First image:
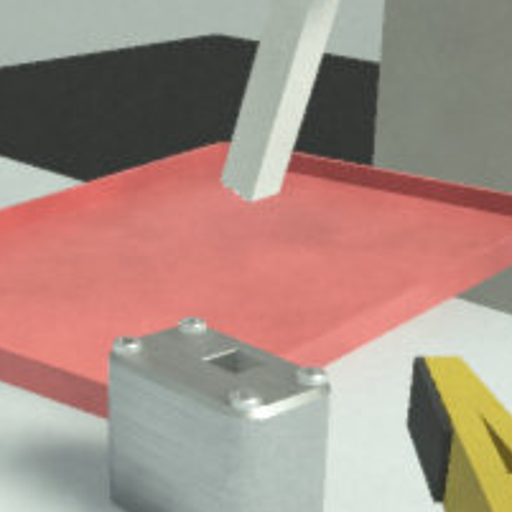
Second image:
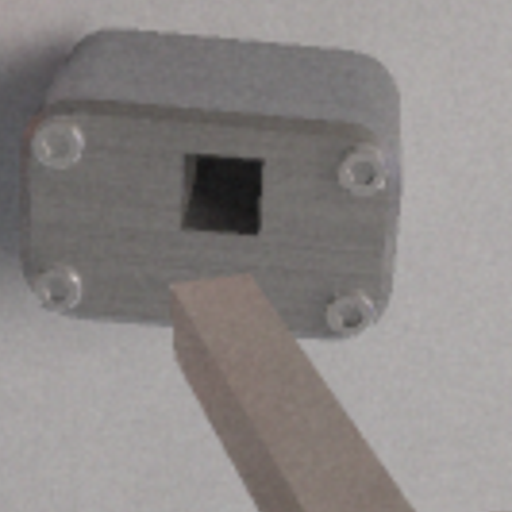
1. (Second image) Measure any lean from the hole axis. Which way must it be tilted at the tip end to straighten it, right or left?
right
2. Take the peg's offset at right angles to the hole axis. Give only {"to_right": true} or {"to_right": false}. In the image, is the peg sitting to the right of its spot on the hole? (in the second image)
{"to_right": true}
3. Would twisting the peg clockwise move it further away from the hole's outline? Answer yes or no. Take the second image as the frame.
No
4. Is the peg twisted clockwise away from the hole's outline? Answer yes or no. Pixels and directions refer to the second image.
No
